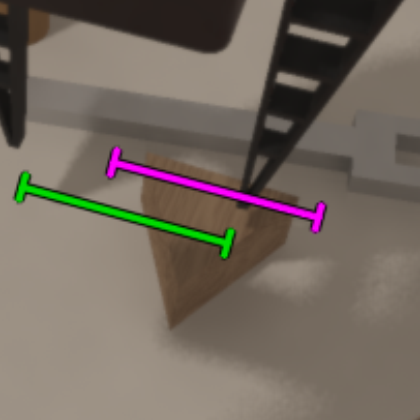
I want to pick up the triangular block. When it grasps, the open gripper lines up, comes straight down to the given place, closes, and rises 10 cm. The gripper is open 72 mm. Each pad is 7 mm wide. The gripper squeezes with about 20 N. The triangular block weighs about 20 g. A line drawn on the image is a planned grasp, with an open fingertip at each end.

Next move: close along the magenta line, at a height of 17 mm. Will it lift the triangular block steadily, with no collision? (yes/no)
yes
